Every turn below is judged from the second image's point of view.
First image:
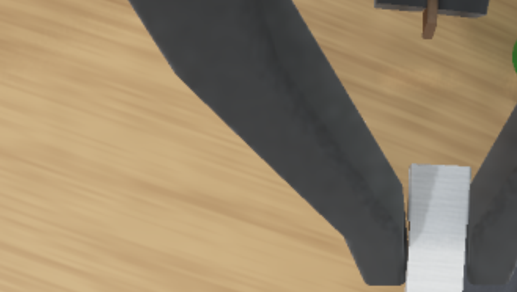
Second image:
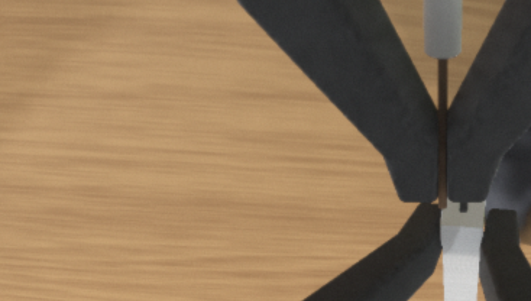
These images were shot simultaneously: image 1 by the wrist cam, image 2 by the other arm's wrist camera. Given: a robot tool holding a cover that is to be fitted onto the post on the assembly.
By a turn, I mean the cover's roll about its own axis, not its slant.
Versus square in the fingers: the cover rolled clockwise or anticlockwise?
anticlockwise
